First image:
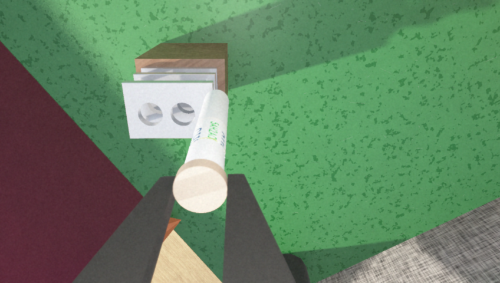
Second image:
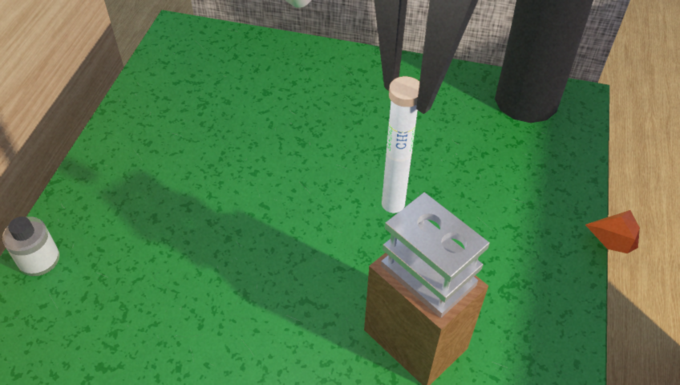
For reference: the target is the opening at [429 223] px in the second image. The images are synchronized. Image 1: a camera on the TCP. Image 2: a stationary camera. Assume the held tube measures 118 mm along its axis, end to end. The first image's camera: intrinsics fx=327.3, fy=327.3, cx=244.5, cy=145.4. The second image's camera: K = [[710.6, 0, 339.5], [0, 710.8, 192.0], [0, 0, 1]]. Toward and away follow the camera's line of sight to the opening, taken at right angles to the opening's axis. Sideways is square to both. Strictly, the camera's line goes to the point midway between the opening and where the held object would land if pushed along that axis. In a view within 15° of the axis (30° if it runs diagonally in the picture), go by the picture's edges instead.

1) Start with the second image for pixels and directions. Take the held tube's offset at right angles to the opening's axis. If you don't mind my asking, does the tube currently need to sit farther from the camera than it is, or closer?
closer

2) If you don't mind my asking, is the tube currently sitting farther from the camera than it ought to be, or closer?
farther

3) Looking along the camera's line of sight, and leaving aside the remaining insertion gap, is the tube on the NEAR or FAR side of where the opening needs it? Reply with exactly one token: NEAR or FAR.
FAR

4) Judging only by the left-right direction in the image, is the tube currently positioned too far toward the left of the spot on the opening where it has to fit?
Yes

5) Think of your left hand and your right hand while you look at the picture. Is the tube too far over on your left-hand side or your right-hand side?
It's too far over on the left-hand side.

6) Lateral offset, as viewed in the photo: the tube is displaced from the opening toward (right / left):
Left
